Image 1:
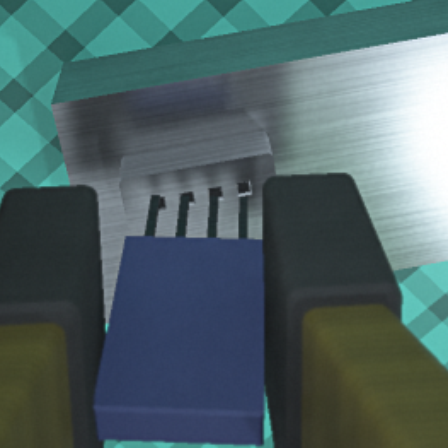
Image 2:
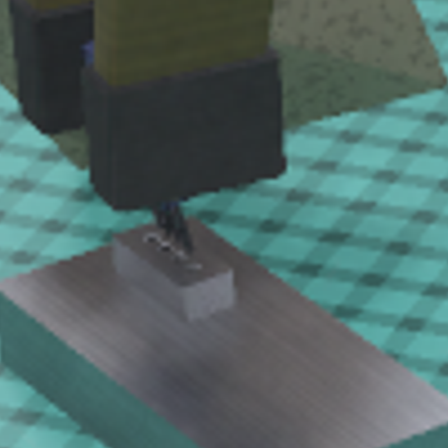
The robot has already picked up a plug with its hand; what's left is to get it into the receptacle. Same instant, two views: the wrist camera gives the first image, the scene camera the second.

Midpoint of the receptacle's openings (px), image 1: (201, 196)
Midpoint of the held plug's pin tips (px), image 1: (199, 199)
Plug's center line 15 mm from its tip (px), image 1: (189, 305)
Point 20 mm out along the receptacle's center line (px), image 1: (210, 313)
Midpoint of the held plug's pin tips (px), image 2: (175, 238)
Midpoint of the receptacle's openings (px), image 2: (172, 252)
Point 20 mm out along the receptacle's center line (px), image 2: (159, 120)
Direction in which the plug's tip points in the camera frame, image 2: [0.20, 0.78, 0.59]
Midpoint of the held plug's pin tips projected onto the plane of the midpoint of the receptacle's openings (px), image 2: (177, 250)
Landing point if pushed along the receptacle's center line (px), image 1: (198, 190)
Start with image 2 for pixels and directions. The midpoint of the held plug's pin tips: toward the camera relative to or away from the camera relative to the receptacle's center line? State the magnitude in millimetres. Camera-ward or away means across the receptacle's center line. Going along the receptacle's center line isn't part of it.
1 mm away
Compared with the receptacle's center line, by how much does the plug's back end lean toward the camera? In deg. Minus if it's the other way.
-2
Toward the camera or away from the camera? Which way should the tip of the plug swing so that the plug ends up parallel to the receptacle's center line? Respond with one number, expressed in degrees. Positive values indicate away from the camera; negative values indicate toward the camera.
2
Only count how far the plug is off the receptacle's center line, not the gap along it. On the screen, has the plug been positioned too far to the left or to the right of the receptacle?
It has been positioned too far to the right.
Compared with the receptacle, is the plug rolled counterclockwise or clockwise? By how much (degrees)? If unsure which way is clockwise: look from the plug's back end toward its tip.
8 deg clockwise
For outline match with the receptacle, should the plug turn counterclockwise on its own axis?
Yes
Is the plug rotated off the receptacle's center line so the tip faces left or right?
Right
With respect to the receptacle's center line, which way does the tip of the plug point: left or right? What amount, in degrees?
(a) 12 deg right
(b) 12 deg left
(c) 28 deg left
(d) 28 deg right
a
